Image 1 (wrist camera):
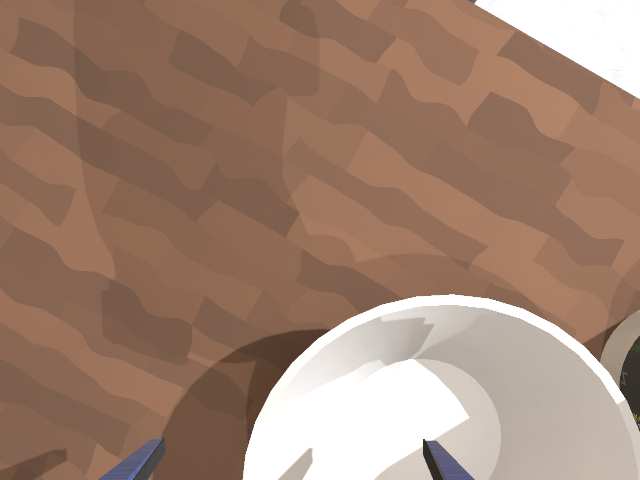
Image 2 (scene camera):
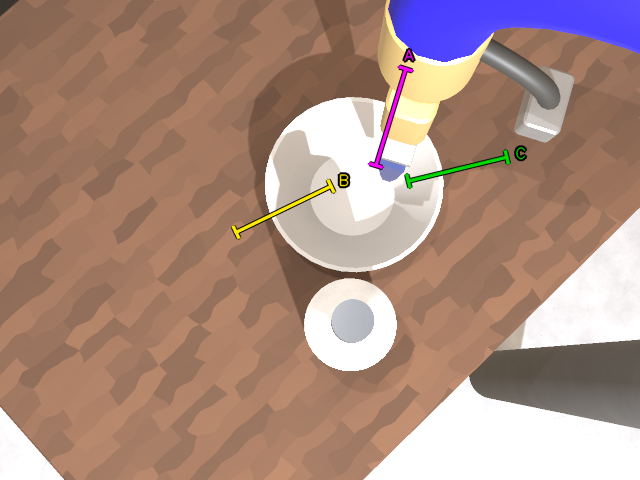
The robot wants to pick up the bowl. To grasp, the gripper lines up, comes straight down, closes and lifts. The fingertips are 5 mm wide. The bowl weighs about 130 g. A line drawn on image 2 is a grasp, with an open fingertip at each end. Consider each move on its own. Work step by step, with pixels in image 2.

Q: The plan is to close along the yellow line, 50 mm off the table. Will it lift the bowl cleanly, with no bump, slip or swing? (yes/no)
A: Open fingertips: [236, 232] and [331, 186]
Way in: clear.
Between the pads: nothing. They close 3 mm short of it.
Answer: no

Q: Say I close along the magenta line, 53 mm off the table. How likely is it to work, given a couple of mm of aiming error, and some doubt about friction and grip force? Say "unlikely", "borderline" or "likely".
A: Open fingertips: [375, 165] and [405, 68]
Way in: clear.
Between the pads: nothing. They close 6 mm short of it.
Answer: unlikely
